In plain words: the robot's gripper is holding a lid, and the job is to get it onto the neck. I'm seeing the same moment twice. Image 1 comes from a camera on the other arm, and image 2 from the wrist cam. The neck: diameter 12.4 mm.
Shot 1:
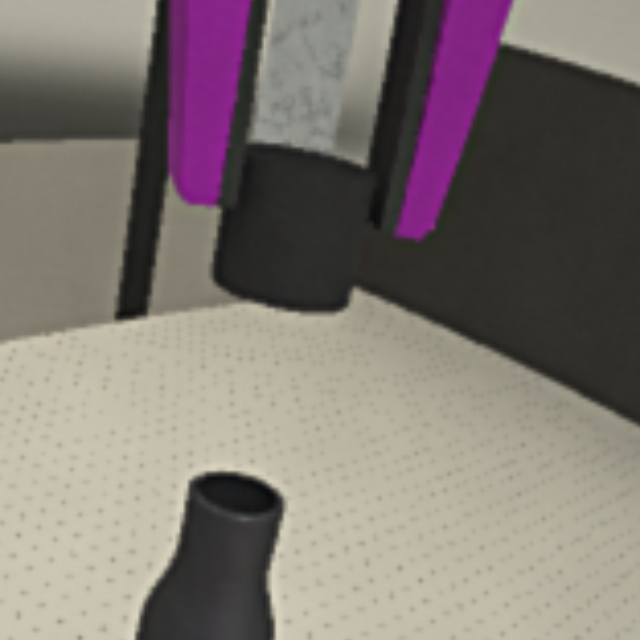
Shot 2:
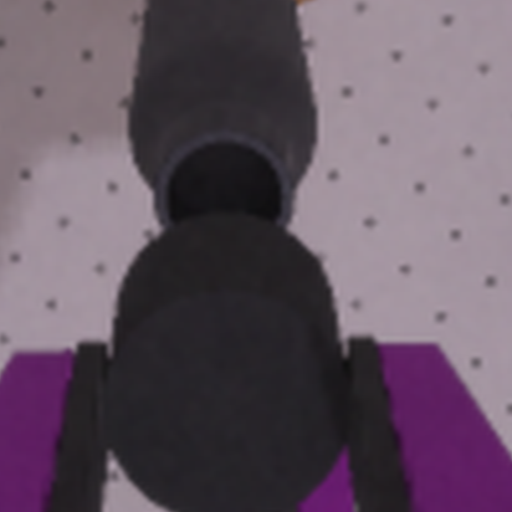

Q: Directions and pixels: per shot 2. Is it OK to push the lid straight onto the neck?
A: Yes. It's lined up and straight, so slide it straight on.
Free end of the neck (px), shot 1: (237, 493)
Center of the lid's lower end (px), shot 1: (279, 289)
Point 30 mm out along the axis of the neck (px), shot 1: (285, 264)
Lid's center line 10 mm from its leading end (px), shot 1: (295, 206)
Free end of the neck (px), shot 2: (224, 197)
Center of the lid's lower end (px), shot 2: (225, 317)
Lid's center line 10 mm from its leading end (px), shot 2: (226, 374)
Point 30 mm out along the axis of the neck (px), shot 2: (227, 334)
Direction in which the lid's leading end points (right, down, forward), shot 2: [-0.01, -0.14, 0.99]
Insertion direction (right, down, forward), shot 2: [-0.01, -0.14, 0.99]
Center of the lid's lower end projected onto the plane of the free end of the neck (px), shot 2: (223, 197)
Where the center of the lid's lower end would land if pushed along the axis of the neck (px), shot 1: (236, 493)
